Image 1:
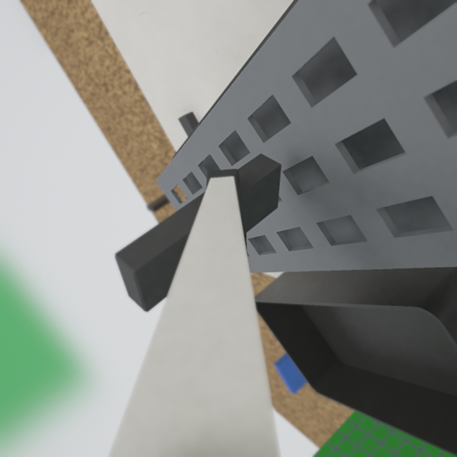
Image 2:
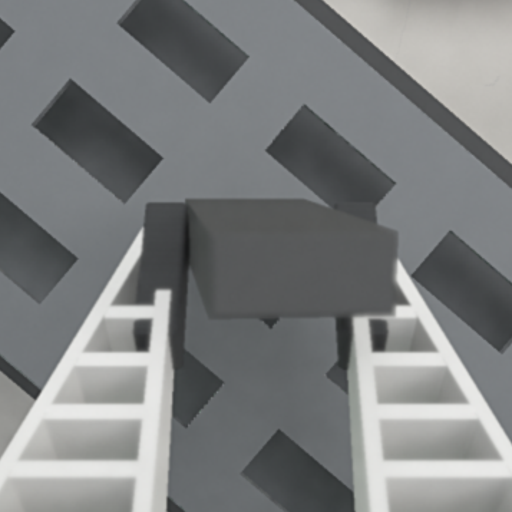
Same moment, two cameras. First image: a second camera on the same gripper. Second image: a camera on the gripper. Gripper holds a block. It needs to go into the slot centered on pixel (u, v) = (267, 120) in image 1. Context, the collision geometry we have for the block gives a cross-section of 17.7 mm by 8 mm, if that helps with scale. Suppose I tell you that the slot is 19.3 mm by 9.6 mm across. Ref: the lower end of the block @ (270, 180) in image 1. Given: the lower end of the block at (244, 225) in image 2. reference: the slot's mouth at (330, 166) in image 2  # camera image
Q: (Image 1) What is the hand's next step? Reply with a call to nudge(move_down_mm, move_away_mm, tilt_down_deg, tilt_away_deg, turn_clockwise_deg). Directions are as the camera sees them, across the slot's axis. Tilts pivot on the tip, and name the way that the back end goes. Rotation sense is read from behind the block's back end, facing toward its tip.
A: nudge(-15.8, -4.3, 0, 9, 41)
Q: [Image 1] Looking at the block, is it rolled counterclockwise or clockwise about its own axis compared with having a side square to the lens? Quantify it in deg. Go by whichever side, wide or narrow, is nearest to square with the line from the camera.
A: 36° counterclockwise
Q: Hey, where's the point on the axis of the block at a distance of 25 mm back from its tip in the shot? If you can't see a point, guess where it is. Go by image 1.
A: (214, 222)
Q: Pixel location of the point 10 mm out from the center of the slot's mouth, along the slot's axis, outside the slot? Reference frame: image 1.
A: (243, 136)
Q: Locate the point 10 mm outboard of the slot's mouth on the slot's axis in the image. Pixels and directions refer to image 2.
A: (335, 161)
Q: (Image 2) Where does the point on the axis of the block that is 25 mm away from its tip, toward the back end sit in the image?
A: (264, 242)
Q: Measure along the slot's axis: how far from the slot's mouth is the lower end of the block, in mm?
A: 8 mm
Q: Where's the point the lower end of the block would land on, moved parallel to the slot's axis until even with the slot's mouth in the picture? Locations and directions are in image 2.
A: (244, 225)
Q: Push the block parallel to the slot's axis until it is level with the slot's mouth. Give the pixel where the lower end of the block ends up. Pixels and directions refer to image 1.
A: (289, 166)
